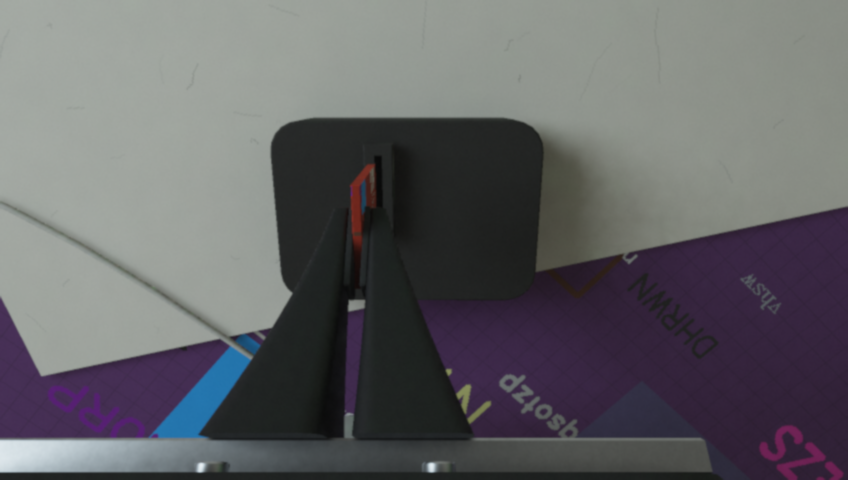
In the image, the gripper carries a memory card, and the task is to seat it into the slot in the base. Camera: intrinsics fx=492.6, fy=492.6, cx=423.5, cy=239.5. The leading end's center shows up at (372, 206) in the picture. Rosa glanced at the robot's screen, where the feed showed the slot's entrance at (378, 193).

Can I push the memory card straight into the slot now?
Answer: Yes. It's lined up and straight, so slide it straight in.
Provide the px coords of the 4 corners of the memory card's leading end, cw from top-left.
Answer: (367, 164), (375, 164), (377, 247), (370, 247)
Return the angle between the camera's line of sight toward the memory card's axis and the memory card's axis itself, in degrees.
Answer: 14
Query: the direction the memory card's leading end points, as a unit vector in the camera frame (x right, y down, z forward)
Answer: [0.00, -0.29, 0.96]
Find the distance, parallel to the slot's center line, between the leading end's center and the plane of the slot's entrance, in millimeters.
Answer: Hard to tell when looking along the axis: roughly 12 to 29 mm. A side view would help.
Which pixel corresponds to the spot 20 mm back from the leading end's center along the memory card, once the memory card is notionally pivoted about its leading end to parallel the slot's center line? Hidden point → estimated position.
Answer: (364, 224)
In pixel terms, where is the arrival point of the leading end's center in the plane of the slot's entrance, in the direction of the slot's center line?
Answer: (379, 192)
